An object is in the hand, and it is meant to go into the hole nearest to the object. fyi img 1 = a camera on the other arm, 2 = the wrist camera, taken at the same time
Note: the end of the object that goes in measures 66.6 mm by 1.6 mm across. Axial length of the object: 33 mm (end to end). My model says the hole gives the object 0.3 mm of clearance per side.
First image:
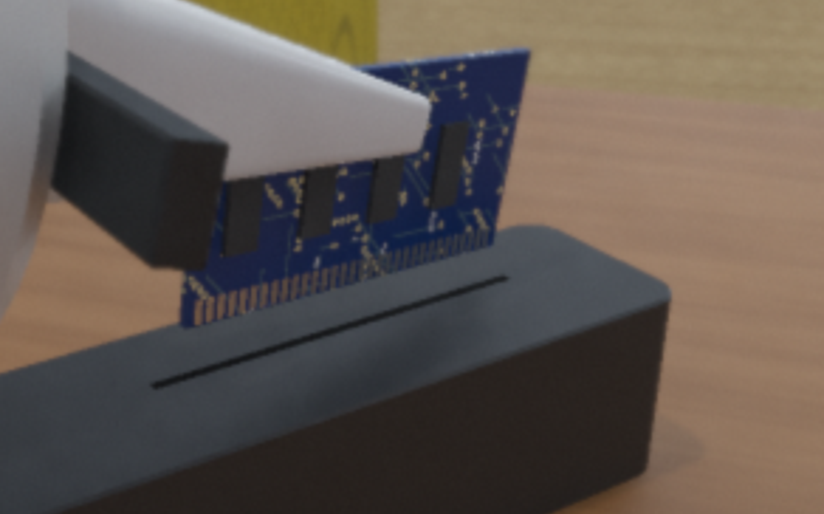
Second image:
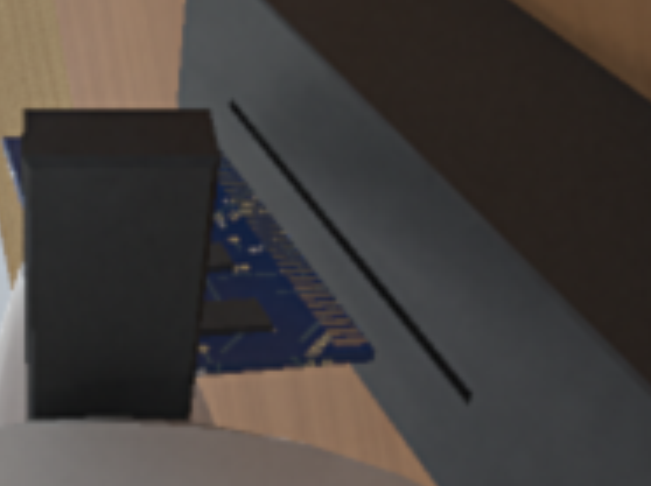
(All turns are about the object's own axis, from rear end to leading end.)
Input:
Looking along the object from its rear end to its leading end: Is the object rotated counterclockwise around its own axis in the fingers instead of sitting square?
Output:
Yes
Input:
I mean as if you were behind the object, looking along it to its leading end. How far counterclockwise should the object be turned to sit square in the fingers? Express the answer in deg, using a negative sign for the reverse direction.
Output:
-12
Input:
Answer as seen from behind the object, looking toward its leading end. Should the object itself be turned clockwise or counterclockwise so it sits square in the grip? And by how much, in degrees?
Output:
12° clockwise
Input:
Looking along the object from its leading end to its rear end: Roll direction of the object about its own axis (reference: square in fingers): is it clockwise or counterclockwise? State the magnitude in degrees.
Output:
12° clockwise
